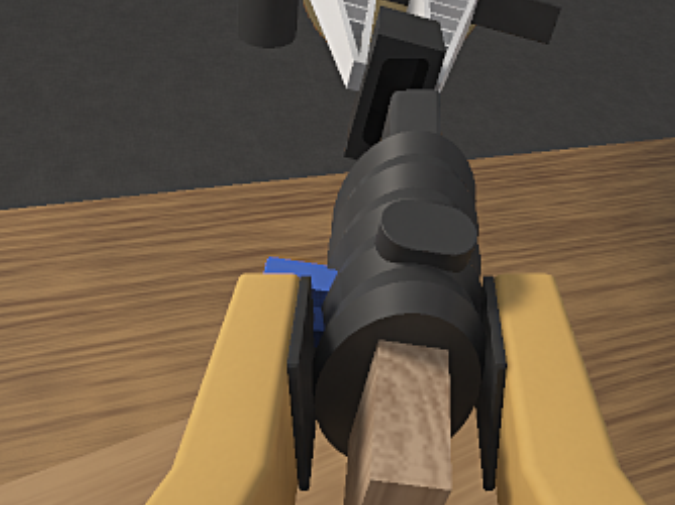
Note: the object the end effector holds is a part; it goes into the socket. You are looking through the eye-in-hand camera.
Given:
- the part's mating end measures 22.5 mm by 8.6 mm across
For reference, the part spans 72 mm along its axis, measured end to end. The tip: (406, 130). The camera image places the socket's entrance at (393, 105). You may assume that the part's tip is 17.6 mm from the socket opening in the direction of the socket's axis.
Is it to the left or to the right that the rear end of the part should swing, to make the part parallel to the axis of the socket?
Right
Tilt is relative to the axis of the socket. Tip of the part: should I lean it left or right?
Left.
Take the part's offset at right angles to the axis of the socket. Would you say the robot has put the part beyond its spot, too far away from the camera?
No
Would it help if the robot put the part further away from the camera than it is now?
Yes
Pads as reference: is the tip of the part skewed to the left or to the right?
Right
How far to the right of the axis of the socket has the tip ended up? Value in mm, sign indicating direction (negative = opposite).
2.4
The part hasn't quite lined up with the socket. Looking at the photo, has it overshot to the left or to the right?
It has overshot to the right.
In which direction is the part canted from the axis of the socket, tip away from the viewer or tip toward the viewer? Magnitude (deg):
17.6 degrees toward
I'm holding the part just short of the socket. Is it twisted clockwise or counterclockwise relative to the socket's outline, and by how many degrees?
Counterclockwise, 4.1 degrees.
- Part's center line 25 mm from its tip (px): (402, 228)
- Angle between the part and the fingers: 7.3 degrees
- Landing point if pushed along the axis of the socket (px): (405, 99)
